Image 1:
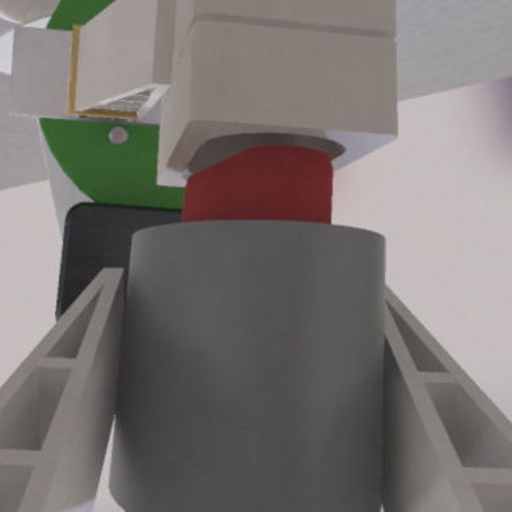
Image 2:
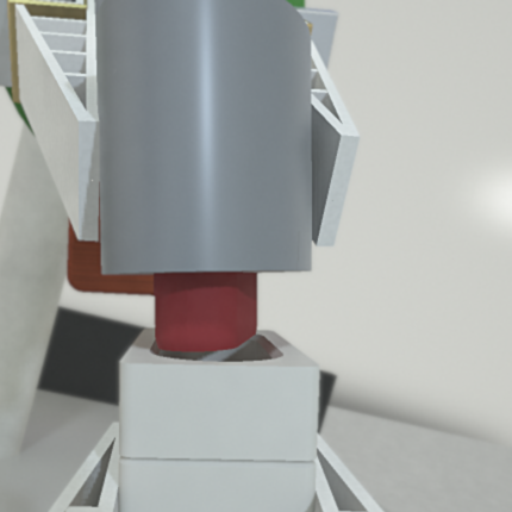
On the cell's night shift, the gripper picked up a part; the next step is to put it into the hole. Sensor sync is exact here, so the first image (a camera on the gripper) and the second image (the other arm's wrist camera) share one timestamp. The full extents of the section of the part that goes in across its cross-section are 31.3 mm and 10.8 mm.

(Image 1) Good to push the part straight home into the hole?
Not yet. Turn the part 12.8° anticlockwise, as seen from its tail end. Then push it straight in.
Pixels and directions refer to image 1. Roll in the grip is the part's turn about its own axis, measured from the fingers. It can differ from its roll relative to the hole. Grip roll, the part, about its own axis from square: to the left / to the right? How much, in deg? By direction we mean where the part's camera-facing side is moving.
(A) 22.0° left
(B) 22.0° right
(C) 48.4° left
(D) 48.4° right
B
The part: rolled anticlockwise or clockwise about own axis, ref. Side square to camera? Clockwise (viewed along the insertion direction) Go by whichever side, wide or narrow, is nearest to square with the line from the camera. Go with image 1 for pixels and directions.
Clockwise
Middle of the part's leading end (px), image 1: (251,169)
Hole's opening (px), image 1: (253,165)
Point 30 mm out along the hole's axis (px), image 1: (247,400)
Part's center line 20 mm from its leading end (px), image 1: (242,322)
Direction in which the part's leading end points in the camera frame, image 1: [0.07, -0.97, 0.21]
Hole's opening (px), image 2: (213,342)
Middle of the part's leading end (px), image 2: (212,339)
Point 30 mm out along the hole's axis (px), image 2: (218,131)
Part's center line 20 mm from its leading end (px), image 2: (210,199)
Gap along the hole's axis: 0.4 mm
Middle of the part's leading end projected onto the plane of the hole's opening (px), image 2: (212,342)
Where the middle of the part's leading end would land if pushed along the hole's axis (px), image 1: (251,165)
